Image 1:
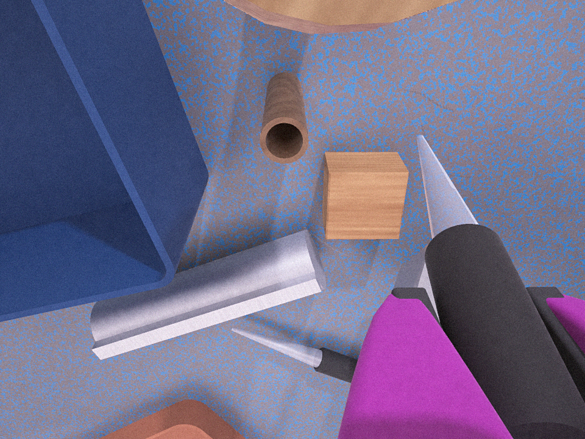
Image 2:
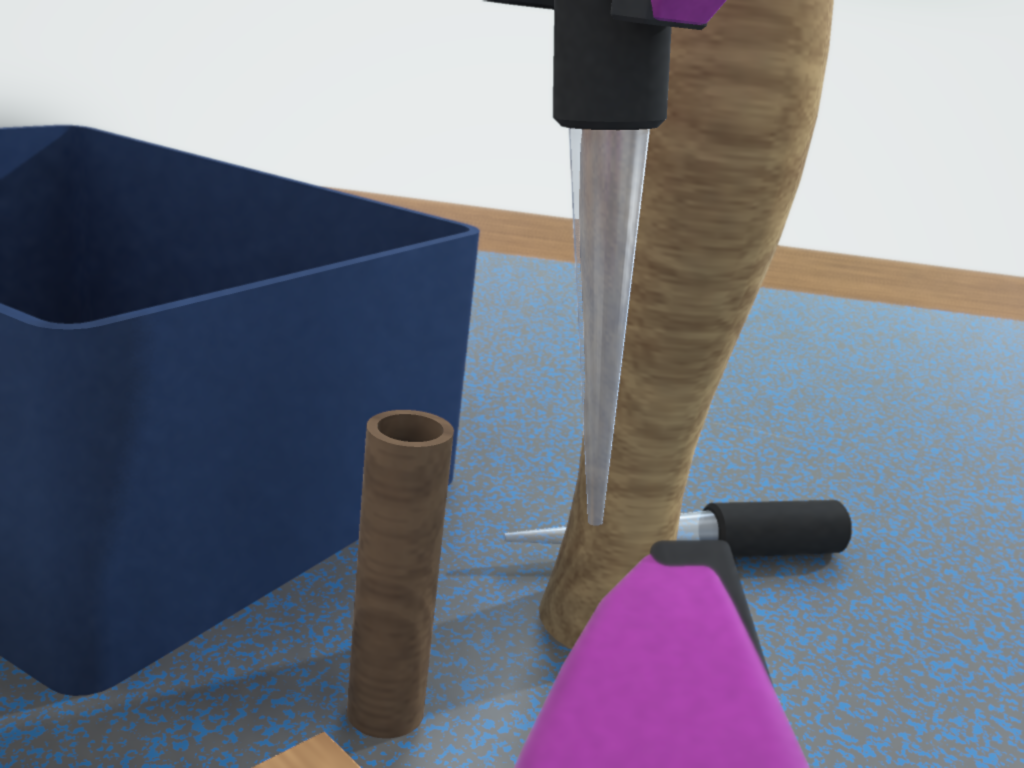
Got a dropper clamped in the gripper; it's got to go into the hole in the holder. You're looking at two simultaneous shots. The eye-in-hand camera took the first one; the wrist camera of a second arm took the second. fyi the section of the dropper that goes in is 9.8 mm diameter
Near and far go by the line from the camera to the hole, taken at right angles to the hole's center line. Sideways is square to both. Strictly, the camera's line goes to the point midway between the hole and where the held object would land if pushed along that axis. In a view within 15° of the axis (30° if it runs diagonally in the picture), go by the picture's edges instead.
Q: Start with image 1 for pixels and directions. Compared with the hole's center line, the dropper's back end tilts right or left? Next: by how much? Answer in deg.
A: 7.1 degrees left
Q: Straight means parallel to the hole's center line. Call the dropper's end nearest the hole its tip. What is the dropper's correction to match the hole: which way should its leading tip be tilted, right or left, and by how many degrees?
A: Left, 7.1 degrees
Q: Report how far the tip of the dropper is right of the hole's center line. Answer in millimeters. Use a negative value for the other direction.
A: 36.0
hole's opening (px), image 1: (284, 141)
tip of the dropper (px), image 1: (420, 138)
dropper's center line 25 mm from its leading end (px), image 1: (435, 179)
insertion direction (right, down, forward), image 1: [-0.01, -0.51, 0.86]
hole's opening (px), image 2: (410, 427)
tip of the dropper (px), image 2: (595, 522)
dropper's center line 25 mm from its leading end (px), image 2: (601, 347)
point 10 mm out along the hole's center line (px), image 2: (415, 370)
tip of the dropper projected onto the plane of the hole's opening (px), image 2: (594, 529)
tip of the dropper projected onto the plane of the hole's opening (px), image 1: (419, 136)
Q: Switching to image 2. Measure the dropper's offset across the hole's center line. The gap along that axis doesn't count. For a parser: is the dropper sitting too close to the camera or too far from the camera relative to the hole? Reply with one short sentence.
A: It is too close to the camera.
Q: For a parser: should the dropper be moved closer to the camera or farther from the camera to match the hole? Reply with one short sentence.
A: It should be moved farther from the camera.
